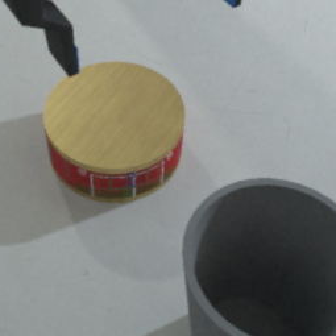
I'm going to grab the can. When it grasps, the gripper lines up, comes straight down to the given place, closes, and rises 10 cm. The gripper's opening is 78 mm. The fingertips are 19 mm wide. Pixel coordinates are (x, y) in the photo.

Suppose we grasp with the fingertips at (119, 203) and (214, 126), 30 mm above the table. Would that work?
No
